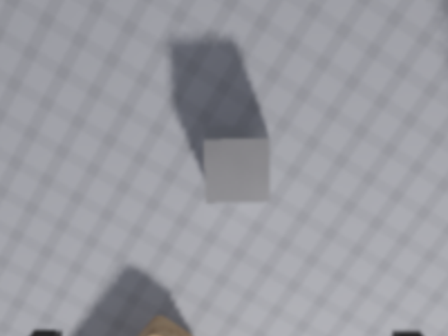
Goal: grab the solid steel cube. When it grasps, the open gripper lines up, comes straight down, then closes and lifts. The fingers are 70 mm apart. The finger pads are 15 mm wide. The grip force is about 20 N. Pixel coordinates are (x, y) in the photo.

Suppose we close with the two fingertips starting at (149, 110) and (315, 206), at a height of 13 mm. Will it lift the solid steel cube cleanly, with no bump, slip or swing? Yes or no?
Yes
